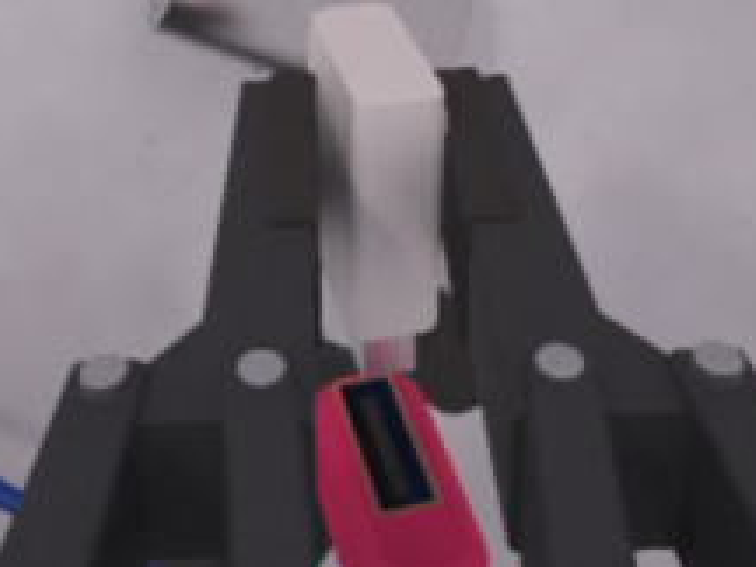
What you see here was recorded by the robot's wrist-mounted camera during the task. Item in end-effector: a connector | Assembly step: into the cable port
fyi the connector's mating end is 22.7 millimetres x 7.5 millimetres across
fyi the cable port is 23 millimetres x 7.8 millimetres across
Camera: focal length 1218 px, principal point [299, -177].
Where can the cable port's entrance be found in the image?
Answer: [384, 440]
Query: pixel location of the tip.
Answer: [366, 319]
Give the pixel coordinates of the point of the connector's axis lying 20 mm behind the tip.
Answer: [369, 207]
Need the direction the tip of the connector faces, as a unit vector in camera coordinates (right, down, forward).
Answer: [-0.01, 0.94, 0.34]
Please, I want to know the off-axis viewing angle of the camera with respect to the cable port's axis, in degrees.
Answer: 44°
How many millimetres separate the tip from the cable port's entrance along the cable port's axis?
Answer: 11.6 mm
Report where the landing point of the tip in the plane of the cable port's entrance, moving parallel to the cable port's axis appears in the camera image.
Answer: [365, 381]
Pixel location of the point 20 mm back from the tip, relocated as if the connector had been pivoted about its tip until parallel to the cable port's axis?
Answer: [367, 206]
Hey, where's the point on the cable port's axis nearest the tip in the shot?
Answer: [385, 375]
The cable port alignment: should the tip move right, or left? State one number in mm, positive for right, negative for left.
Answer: 2.9
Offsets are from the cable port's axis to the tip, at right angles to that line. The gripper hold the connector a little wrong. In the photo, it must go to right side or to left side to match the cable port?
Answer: Right side
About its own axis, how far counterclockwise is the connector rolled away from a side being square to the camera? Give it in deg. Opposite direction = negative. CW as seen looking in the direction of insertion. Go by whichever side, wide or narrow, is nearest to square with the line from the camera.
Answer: 17
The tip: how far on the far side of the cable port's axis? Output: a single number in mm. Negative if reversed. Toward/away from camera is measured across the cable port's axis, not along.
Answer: 11.0
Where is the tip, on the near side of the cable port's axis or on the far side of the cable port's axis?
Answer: far side
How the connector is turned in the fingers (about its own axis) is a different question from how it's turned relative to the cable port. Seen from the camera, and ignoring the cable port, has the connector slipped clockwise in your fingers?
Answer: No
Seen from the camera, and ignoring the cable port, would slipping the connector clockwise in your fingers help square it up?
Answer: Yes
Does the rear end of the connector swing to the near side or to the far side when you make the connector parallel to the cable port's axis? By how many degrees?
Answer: far side, 1°
